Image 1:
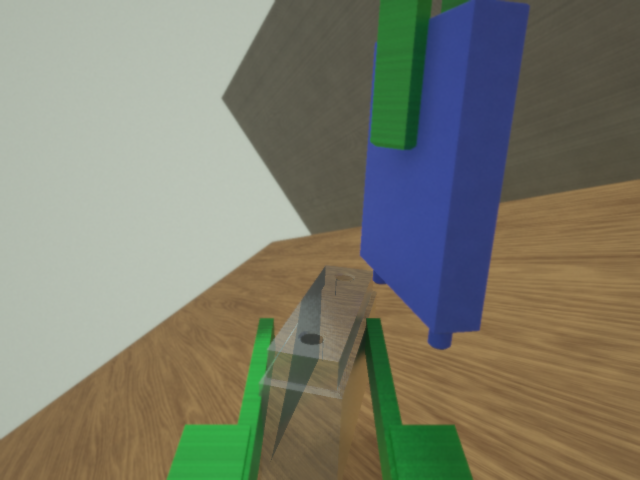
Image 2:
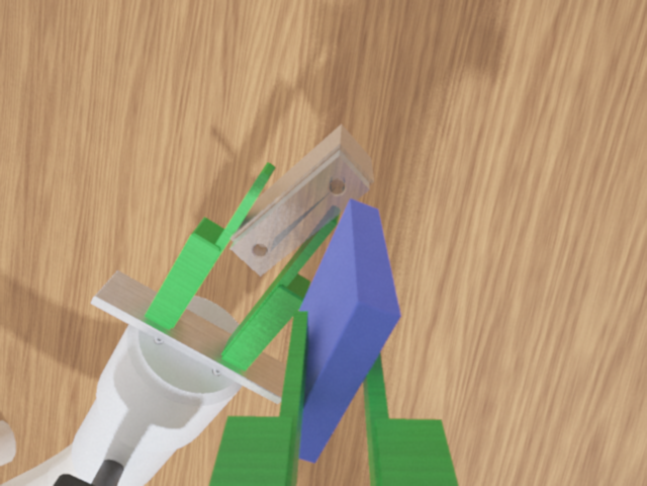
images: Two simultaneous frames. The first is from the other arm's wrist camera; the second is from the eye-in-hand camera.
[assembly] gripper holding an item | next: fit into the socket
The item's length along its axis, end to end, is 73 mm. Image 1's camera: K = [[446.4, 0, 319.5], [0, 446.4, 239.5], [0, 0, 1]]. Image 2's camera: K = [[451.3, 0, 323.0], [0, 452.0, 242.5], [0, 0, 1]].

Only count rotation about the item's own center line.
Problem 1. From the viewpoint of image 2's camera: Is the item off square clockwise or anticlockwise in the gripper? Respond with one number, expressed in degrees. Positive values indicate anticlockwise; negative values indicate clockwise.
-22

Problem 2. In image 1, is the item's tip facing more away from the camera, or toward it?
Away
